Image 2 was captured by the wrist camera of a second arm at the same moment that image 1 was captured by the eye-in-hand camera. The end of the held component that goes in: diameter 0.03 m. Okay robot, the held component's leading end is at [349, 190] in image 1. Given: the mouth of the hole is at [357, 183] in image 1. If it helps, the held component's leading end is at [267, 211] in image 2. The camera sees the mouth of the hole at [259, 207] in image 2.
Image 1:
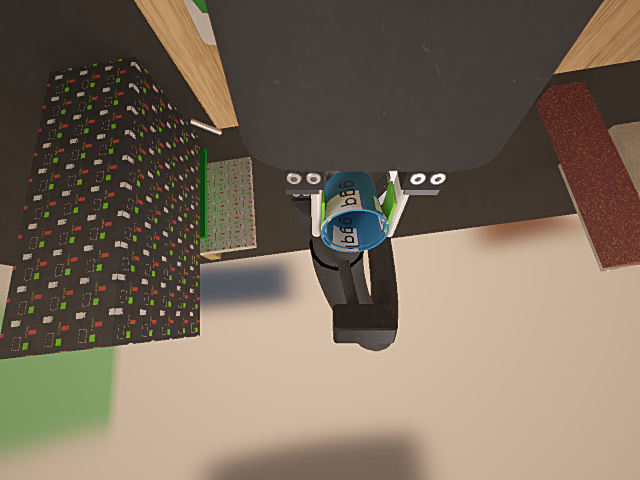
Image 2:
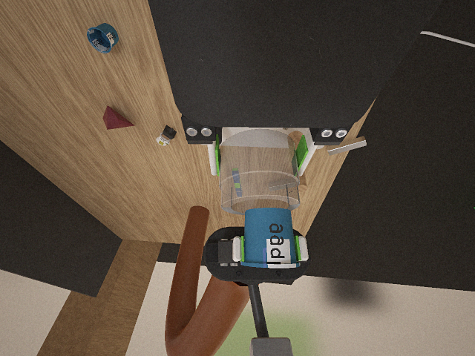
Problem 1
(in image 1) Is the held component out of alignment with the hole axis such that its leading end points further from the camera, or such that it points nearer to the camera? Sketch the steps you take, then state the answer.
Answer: If it were straight, the held component would be seen about 47° from end-on
It's seen about 43° from end-on
Its back end leans 47 - 43 = 4° nearer to the camera, so its leading end points further from the camera
=> Further
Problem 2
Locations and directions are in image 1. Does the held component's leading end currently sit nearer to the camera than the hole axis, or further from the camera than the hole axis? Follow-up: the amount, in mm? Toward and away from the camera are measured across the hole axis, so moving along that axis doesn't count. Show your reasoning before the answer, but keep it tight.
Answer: Image 1: leading end at [349, 190], hole at [357, 183]
Image 2: leading end at [267, 211], hole at [259, 207]
Let g be the gap along the axis, d the offset away from image 1's camera, and s the offset to the right in image 1
s ≈ -5.0 mm
In image 1 it looks 3.0 mm out along the axis: 0.72 g + 0.7 d + 0.01 s = 3.0
In image 2 it looks 3.0 mm out along the axis: 0.97 g - 0.25 d = 3.0
Solving: g = 3.3 mm, d = 0.9 mm
=> Further, 0.9 mm
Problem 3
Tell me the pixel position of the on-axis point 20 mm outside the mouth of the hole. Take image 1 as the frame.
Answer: [359, 209]
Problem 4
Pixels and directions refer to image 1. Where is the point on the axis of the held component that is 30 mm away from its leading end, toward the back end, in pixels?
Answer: [354, 228]
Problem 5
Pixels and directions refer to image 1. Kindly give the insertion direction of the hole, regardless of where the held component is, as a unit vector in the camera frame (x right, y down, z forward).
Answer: [0.01, -0.85, 0.53]
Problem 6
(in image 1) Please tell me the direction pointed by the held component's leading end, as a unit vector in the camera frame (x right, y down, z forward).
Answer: [-0.01, -0.80, 0.60]
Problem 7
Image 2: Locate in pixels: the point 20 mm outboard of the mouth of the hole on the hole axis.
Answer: [261, 237]
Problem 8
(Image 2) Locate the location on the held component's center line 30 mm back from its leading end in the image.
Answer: [269, 259]
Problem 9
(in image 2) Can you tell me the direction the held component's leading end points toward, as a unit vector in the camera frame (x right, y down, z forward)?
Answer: [0.02, -0.96, 0.29]
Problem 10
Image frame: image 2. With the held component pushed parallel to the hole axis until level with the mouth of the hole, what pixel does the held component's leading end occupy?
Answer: [267, 206]
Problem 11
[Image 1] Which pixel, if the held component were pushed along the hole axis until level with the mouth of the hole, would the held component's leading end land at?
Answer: [348, 186]
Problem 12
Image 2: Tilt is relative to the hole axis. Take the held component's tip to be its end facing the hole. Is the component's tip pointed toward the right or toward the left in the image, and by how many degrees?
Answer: Toward the right, 2°
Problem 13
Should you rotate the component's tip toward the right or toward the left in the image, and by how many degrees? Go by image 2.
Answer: Toward the left, 2°
